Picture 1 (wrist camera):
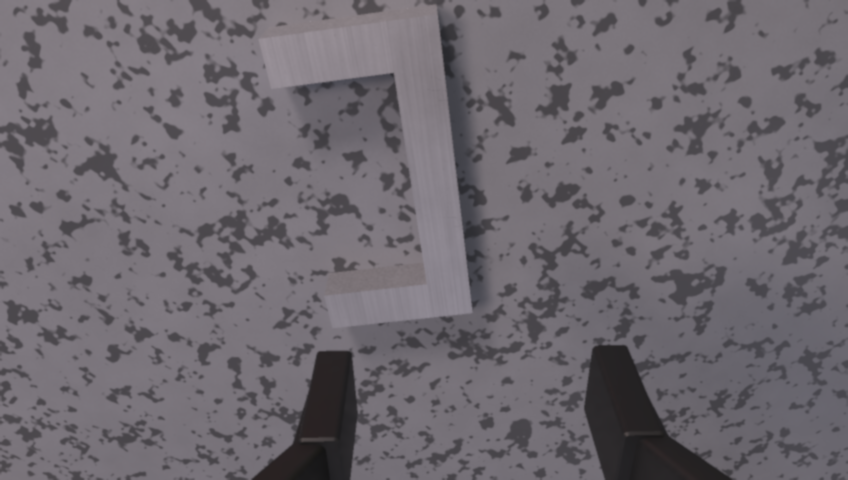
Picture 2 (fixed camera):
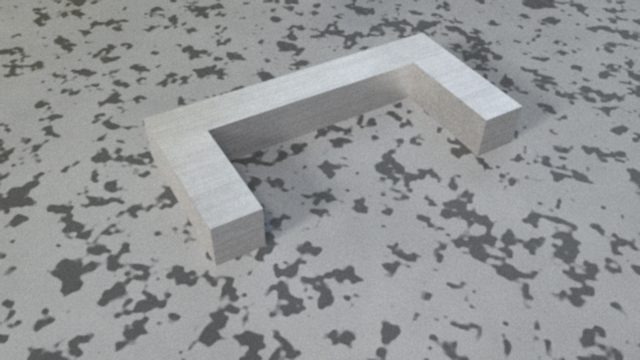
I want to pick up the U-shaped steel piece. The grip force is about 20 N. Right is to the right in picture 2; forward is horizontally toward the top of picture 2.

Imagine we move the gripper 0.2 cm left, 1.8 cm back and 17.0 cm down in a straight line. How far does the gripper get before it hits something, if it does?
About 15.7 cm
